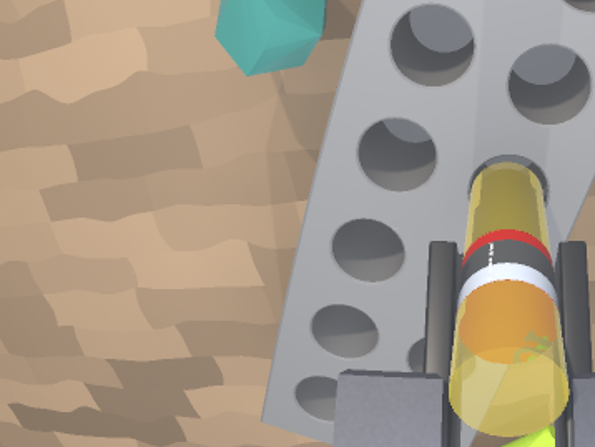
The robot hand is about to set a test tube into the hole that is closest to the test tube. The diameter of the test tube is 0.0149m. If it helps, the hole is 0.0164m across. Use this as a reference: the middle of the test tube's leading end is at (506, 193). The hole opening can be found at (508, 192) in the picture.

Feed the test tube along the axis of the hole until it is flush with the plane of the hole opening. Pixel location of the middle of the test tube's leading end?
(506, 192)

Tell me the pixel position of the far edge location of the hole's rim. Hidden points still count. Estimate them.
(509, 227)

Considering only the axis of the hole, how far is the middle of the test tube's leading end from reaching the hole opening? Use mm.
0 mm

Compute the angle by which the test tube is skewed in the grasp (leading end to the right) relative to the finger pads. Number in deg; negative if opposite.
0

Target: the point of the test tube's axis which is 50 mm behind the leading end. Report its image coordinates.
(508, 331)

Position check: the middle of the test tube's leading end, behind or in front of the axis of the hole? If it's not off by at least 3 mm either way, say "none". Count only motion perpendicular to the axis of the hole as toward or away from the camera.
none

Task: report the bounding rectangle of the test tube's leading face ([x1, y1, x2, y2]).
[474, 163, 538, 222]

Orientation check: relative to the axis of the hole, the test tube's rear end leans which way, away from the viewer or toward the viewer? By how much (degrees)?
toward, 3°

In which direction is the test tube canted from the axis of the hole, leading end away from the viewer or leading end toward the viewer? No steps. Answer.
away
